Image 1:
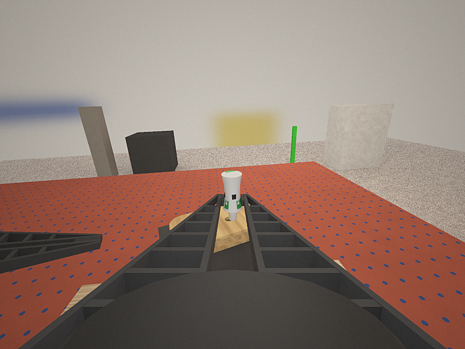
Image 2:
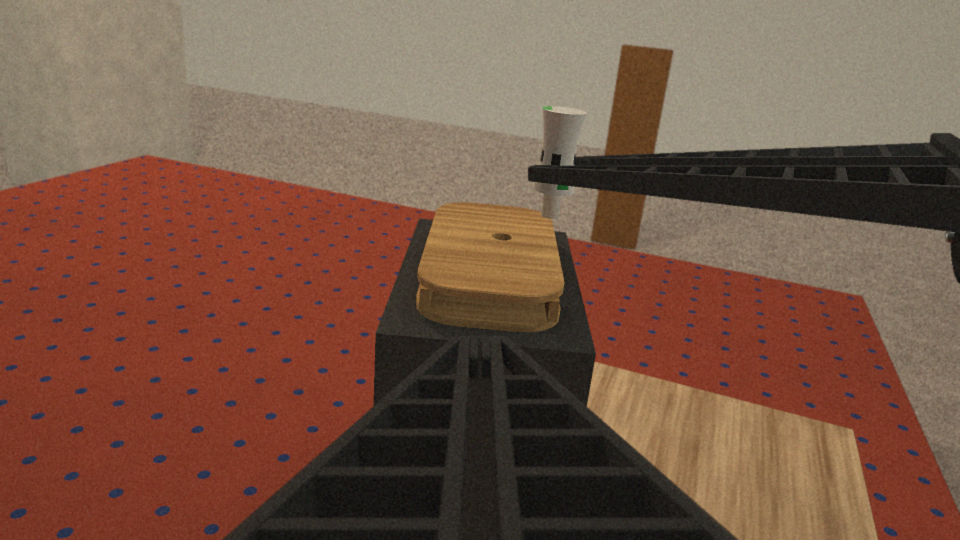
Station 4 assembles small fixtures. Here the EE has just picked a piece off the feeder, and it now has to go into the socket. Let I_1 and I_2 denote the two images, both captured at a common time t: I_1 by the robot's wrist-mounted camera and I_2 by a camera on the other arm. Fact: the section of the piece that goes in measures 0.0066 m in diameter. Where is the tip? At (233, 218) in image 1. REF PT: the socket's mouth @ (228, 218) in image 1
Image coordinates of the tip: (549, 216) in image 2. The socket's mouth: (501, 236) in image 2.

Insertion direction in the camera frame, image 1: [0.04, 0.94, 0.34]
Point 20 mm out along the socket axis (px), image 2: (507, 184)
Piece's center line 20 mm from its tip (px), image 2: (557, 161)
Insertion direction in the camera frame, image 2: [-0.09, 0.92, 0.39]
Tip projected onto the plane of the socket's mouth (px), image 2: (546, 243)
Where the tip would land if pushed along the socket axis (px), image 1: (233, 229)

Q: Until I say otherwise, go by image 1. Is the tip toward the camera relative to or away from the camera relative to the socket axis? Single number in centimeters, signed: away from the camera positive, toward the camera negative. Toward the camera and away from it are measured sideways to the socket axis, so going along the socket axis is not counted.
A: -1.60

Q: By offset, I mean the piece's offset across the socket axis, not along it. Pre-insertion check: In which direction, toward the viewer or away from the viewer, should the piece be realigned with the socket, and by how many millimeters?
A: Away from the viewer, 16.0 mm

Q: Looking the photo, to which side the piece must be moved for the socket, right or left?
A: Left

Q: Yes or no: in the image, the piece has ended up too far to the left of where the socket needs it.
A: No

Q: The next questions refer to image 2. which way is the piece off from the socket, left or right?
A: right

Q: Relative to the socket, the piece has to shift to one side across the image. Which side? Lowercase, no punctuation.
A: left
